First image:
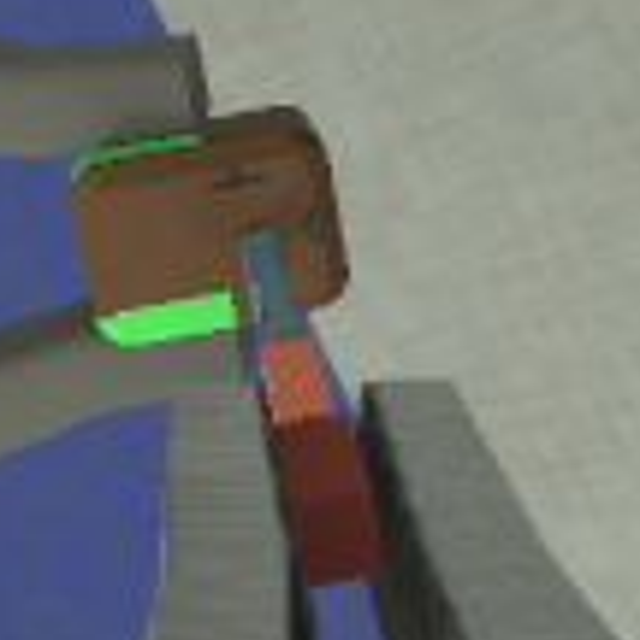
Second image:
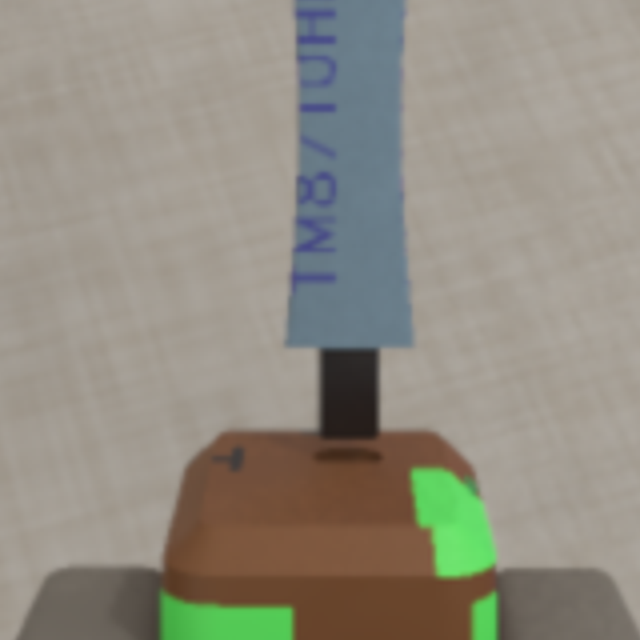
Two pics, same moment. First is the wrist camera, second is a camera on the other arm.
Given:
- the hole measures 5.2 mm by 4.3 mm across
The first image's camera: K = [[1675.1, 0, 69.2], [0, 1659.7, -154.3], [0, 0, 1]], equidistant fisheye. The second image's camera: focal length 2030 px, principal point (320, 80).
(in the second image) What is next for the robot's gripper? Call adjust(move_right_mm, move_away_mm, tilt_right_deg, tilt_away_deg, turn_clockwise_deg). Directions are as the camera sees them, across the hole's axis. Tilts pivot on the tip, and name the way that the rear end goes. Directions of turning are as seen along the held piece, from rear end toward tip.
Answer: adjust(-0.1, -0.3, 0, 0, 0)
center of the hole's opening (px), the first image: (255, 248)
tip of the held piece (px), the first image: (258, 252)
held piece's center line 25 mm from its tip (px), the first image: (278, 325)
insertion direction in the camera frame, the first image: [0.03, -0.05, 1.00]
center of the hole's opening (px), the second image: (347, 456)
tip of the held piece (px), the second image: (349, 435)
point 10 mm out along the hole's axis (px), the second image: (347, 321)
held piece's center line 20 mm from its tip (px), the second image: (349, 164)
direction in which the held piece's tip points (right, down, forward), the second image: [0.00, 1.00, 0.08]
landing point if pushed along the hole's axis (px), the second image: (349, 455)
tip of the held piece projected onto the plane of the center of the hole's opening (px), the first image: (257, 248)
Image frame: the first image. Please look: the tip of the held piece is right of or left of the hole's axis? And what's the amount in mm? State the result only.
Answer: 0 mm
